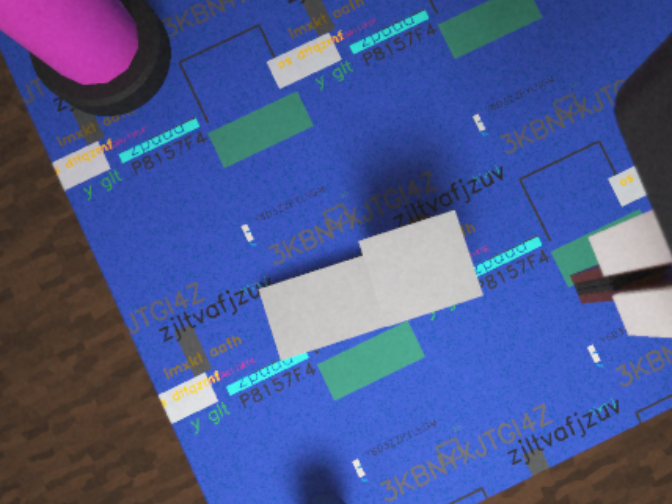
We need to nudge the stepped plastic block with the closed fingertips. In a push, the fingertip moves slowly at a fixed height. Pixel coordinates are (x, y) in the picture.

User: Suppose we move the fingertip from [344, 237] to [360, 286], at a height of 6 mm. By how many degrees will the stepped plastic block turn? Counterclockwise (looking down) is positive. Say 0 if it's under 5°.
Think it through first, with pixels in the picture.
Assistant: In the picture, it goes mostly down.
The center of mass is at [401, 279].
The push's line passes left of the center of mass.
Pushing down, left of the center of mass, turns it counterclockwise.
Answer: 29
